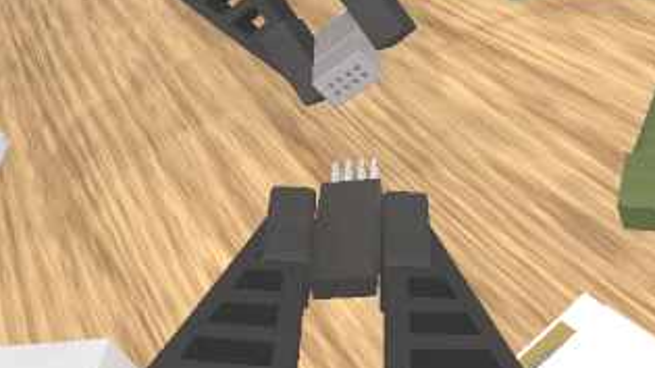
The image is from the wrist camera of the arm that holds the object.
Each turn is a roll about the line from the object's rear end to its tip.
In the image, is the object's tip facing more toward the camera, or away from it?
away

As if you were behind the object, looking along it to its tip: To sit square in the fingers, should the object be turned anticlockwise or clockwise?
clockwise

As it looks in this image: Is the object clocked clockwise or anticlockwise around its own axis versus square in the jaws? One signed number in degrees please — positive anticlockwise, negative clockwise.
13
